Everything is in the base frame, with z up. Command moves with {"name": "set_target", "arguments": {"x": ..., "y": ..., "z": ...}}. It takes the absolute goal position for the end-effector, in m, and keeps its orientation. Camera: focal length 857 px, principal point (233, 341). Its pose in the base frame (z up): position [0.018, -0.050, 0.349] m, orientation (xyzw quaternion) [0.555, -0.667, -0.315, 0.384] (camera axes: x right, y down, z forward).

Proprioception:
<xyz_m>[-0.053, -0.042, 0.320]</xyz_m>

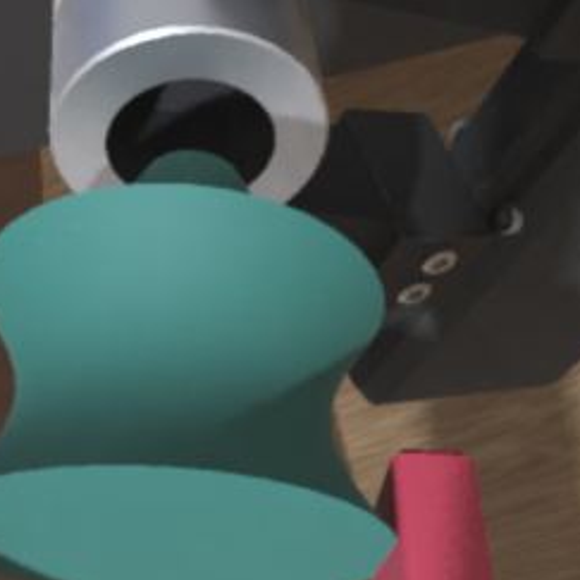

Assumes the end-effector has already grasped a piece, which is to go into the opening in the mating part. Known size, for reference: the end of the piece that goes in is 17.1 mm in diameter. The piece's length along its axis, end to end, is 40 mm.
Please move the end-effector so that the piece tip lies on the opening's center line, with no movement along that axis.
{"name": "set_target", "arguments": {"x": -0.055, "y": -0.042, "z": 0.320}}
